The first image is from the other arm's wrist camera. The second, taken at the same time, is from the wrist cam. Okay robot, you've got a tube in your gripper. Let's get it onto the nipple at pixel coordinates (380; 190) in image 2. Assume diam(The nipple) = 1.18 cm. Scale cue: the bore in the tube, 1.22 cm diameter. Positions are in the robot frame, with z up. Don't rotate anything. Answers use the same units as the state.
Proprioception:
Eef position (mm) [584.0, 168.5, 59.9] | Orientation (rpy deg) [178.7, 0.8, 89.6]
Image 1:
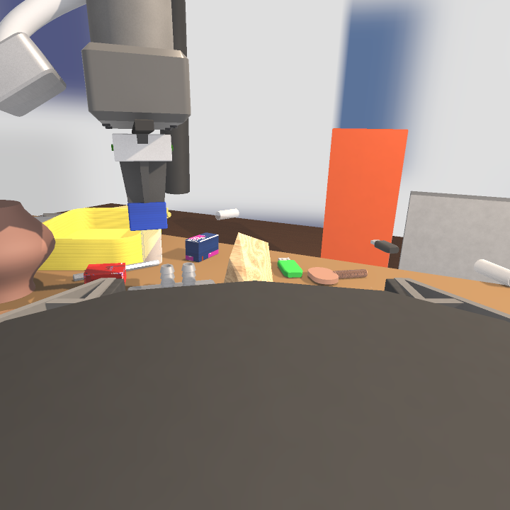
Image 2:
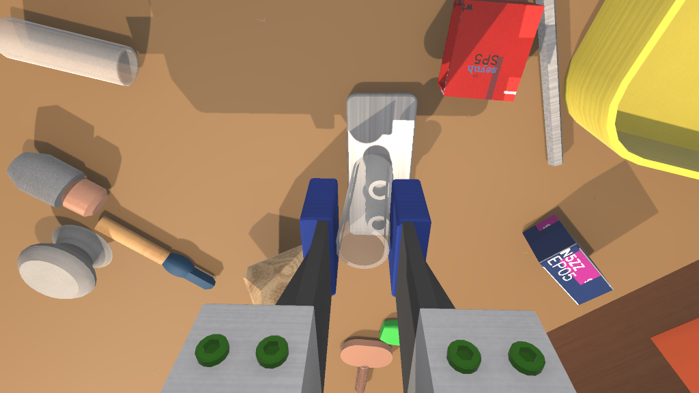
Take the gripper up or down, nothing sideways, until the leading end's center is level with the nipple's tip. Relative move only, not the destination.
[0.0, 0.0, -5.2]
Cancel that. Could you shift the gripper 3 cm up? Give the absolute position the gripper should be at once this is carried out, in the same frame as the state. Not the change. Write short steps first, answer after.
Now at [584.0, 168.5, 59.9]
Move by [0.0, 0.0, 30.0]
x: 584.0 + 0.0 = 584.0
y: 168.5 + 0.0 = 168.5
z: 59.9 + 30.0 = 89.9
Final answer: [584.0, 168.5, 89.9]
